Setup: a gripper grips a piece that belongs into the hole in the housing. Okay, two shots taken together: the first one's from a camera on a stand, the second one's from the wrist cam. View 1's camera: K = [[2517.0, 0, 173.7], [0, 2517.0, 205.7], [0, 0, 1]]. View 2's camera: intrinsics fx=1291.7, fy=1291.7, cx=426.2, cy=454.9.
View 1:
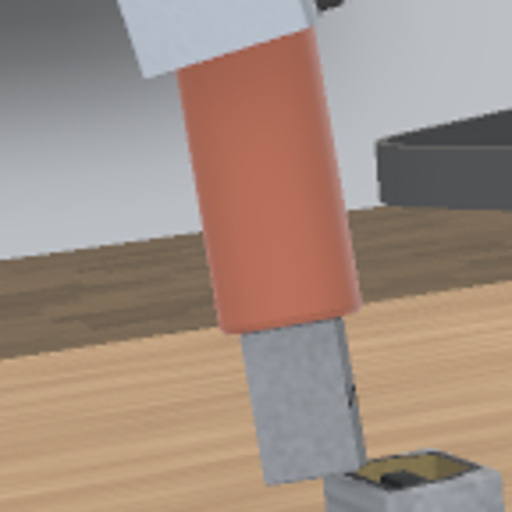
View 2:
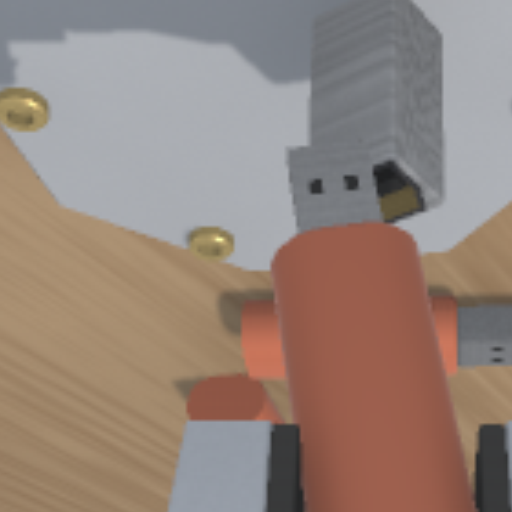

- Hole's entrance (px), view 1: [410, 469]
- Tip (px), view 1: [318, 475]
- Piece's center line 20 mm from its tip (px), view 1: [275, 223]
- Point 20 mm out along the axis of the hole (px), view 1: [390, 222]
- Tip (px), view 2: [327, 167]
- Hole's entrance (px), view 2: [376, 198]
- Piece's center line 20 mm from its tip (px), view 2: [356, 324]
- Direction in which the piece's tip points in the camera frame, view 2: [-0.18, -0.85, 0.50]
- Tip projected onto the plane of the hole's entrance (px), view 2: [327, 158]
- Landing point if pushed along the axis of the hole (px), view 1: [319, 489]
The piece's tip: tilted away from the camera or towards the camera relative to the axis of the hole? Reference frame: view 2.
Away
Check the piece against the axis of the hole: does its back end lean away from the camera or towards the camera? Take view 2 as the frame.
Towards
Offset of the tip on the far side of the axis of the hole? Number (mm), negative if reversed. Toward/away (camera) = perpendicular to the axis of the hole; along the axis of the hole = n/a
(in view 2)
-6.6
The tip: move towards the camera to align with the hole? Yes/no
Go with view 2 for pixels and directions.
No
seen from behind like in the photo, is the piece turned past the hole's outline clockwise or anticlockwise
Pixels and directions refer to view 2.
clockwise
